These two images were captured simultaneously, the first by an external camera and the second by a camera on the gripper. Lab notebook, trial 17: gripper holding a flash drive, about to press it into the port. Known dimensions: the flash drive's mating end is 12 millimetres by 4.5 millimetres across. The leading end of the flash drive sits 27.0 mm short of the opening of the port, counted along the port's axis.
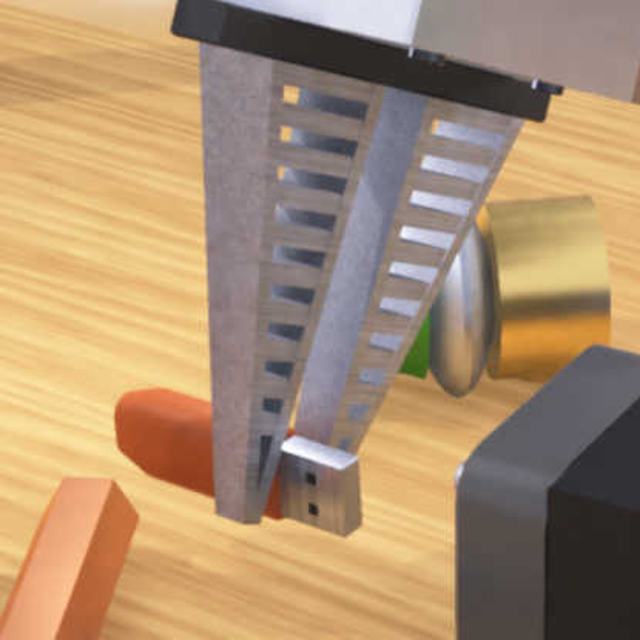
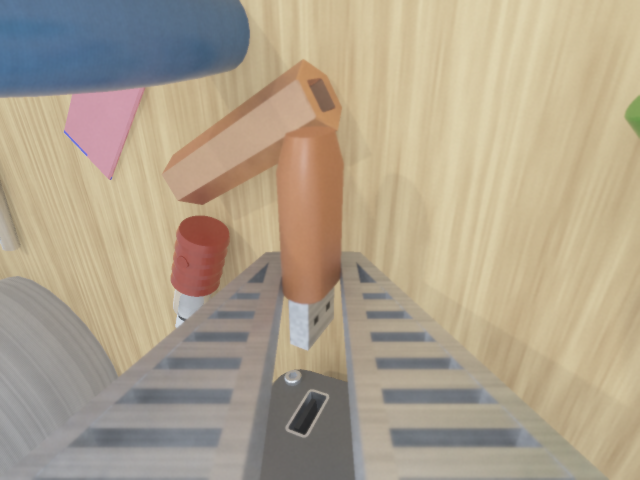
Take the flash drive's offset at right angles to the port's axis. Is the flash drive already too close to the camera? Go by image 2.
Yes

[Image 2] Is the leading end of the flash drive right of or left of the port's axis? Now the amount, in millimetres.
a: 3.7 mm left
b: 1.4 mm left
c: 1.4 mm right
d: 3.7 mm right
d

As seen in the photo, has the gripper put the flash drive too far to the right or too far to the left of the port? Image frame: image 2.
It has put it too far to the right.

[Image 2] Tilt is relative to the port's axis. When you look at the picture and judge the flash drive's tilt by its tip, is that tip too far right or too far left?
The tip is too far left.

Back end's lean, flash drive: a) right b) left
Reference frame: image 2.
a

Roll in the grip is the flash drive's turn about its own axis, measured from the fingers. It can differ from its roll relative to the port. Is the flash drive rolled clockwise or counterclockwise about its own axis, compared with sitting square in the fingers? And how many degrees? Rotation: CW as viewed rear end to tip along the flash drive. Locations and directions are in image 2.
28° clockwise

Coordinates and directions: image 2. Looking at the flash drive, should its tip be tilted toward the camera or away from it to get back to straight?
toward

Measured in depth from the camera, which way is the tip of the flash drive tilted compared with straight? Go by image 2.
Away from the camera
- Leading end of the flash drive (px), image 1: (352, 497)
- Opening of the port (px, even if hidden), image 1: (502, 557)
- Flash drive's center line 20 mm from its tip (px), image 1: (244, 461)
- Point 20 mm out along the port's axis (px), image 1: (378, 522)
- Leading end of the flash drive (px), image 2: (313, 331)
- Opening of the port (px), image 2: (308, 411)
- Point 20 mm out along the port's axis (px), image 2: (299, 351)
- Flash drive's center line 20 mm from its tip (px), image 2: (312, 250)
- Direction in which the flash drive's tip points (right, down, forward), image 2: [0.00, 0.89, 0.45]
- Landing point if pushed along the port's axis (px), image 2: (323, 417)
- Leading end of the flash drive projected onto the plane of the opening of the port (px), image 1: (516, 544)

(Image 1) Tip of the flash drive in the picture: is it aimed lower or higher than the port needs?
lower

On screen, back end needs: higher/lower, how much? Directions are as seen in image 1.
Lower, 2°
